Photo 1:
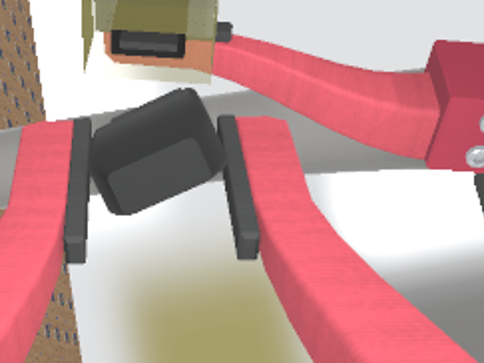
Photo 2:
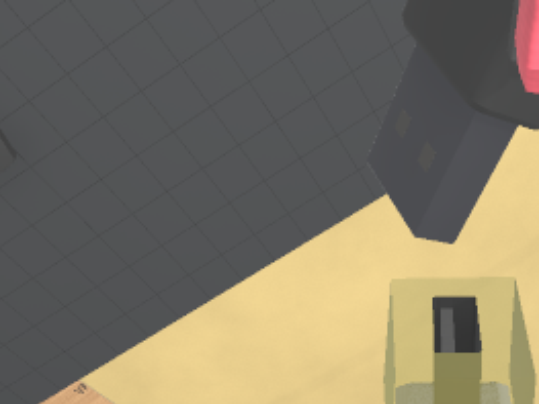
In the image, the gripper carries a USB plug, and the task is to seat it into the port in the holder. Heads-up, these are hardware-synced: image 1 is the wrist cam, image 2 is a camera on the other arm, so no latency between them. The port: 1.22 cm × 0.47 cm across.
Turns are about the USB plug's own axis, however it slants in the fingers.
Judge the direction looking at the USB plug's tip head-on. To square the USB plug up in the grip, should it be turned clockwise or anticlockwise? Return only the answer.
anticlockwise

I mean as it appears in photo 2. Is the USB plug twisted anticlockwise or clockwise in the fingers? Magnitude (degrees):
anticlockwise, 24°

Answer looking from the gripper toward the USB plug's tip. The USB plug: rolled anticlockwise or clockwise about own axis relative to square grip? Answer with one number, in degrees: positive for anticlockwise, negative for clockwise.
24

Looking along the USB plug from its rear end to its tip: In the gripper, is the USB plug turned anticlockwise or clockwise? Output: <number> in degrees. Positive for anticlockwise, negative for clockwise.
24
